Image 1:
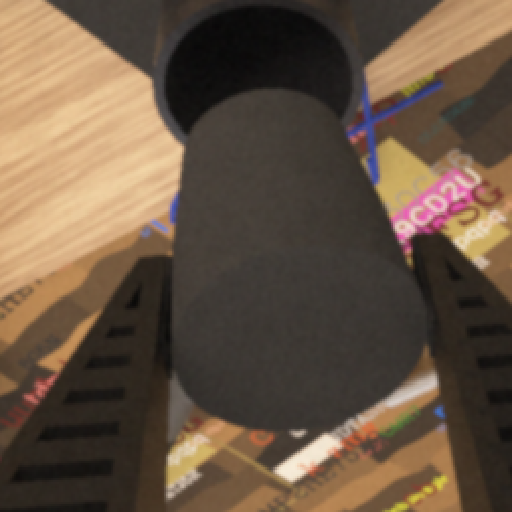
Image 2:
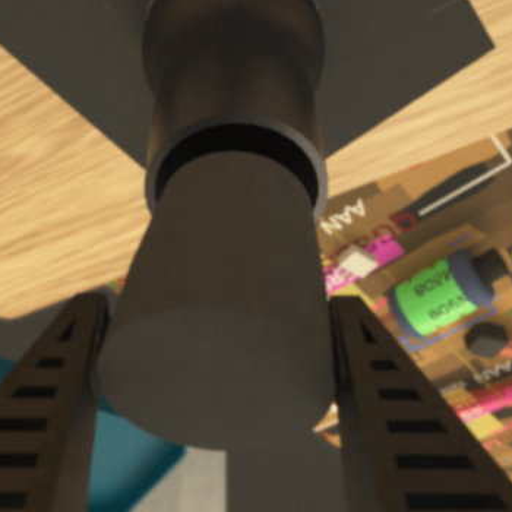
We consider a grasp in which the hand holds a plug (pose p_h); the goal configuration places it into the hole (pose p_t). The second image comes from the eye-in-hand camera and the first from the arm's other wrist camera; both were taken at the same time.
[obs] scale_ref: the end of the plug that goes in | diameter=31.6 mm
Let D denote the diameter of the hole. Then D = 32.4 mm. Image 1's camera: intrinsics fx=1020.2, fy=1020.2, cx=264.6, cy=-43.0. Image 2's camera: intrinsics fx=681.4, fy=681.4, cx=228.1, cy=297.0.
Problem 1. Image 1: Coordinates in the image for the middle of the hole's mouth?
(258, 86)
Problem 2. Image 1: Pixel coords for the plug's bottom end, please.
(265, 158)
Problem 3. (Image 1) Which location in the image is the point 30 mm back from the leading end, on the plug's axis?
(293, 298)
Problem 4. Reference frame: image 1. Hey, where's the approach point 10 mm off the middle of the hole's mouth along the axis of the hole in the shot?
(260, 122)
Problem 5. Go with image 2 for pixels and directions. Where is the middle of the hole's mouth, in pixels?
(236, 194)
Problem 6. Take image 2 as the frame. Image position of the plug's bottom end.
(236, 215)
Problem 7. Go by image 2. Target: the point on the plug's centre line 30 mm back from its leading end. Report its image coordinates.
(220, 345)
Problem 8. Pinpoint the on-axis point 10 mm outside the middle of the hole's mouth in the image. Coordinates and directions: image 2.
(237, 227)
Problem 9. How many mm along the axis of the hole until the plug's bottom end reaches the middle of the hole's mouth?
12.7 mm
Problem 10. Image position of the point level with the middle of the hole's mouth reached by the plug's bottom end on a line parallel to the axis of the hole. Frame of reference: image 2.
(235, 172)
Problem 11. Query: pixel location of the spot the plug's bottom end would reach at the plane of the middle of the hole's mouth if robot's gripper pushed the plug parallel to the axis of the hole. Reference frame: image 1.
(263, 111)
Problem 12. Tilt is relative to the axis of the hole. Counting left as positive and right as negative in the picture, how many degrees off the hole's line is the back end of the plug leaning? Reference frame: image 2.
5°
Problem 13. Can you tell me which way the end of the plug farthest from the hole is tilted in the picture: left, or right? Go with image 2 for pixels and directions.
Left
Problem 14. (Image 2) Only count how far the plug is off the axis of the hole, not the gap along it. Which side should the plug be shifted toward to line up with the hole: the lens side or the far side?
the far side
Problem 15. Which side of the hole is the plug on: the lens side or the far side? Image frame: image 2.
the lens side
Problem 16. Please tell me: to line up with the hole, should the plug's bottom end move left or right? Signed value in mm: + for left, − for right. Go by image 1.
+0.6
